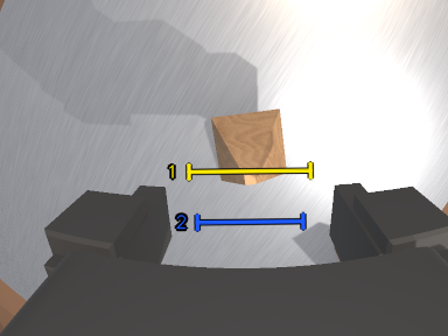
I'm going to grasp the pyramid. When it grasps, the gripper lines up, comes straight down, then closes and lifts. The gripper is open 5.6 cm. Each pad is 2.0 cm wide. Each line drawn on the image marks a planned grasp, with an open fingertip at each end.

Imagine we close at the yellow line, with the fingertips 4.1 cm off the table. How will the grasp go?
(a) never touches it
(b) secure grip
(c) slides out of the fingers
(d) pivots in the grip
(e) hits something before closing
b
